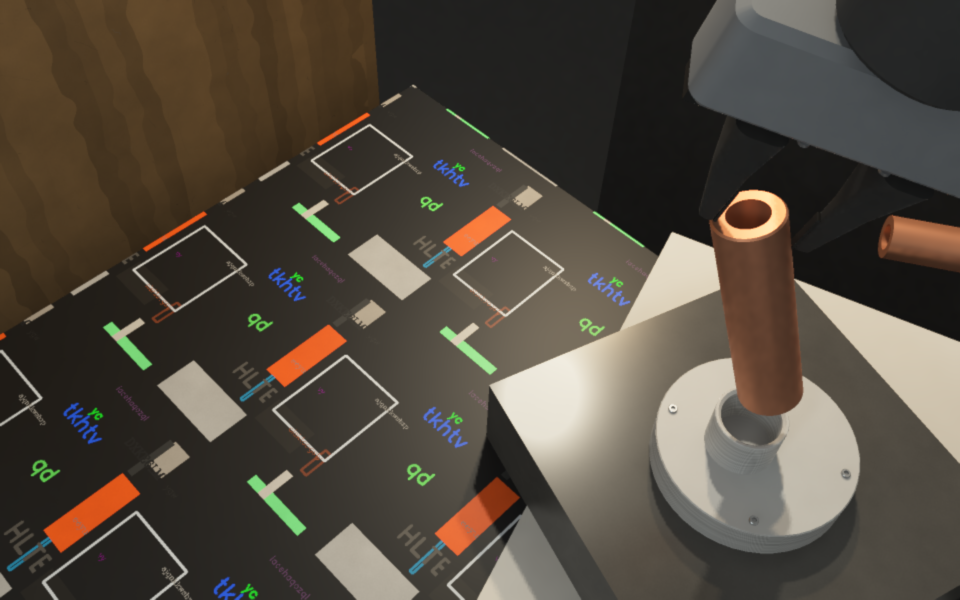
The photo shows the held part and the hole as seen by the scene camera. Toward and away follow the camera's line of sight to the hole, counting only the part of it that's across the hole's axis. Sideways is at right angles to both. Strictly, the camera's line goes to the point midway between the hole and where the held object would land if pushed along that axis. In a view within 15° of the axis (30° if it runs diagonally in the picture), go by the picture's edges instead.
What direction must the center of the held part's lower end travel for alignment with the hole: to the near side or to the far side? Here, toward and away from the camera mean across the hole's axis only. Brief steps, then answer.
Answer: Tip at (769, 390), hole at (752, 416)
Gap along the axis ≈ 27.2 mm
Pushed straight in, it lands at (756, 416)
Its miss has a component of 2.0 px to the far side
Scale that way ≈ 1.47 px/mm
Offset = 2.0 / 1.47 = 1.4 mm
Answer: Near side
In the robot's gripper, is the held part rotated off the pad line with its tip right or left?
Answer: Right
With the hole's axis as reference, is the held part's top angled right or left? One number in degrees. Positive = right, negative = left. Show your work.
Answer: Tip at (769, 390)
50 mm back along its center line: (762, 327)
If it were straight, that would be at (797, 335)
The difference has a component of 35.1 px left
At about 2.11 px/mm, that's 35.1 / 2.11 = 16.6 mm
Its top leans asin(16.6 / 50) = 19° that way, so its tip points right
Answer: -19
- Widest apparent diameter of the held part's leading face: 66 px
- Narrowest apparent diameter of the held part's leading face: 50 px
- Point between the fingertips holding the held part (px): (753, 231)
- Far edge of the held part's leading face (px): (780, 366)
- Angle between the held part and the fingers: 34°
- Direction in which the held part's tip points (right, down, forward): [0.28, 0.69, 0.67]
